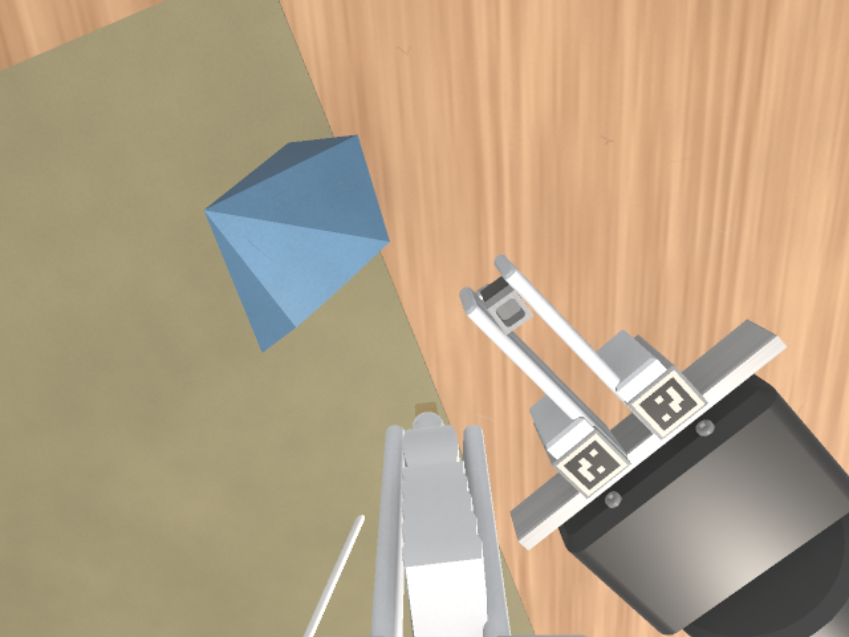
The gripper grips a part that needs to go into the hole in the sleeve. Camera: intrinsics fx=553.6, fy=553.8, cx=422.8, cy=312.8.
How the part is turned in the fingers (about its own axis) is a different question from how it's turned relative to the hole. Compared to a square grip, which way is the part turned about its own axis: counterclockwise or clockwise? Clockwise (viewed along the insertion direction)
counterclockwise
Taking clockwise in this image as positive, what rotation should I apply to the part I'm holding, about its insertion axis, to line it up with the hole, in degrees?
-31.3°
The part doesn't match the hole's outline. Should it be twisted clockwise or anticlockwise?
anticlockwise
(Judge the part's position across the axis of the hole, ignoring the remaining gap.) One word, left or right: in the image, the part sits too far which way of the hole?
left
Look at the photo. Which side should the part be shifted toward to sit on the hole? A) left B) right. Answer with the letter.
B
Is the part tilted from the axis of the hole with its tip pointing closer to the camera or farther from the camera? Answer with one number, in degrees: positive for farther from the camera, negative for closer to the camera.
-0.8
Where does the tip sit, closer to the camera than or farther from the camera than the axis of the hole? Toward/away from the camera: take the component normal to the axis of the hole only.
farther
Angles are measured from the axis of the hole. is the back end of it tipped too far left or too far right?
right
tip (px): (426, 412)
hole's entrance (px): (510, 312)
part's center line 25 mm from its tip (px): (431, 459)
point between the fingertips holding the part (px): (433, 458)
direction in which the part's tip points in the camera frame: [-0.04, -0.25, 0.97]
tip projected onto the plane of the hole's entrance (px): (426, 401)
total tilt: 3.2 deg
